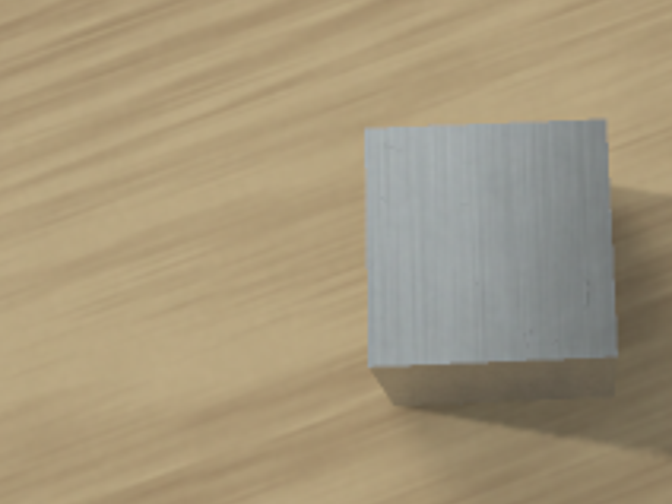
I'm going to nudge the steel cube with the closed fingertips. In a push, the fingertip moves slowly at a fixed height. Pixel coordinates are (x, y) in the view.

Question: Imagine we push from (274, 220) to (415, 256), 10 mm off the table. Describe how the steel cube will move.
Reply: It slides along with almost no turn.
